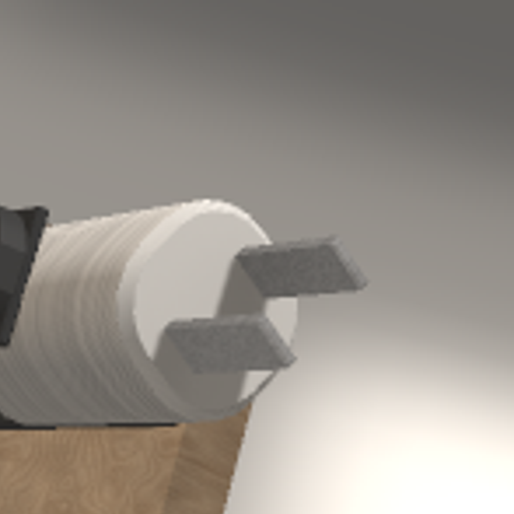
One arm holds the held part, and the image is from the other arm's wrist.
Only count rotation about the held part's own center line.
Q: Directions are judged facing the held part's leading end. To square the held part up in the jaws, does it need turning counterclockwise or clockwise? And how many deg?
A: 30° counterclockwise
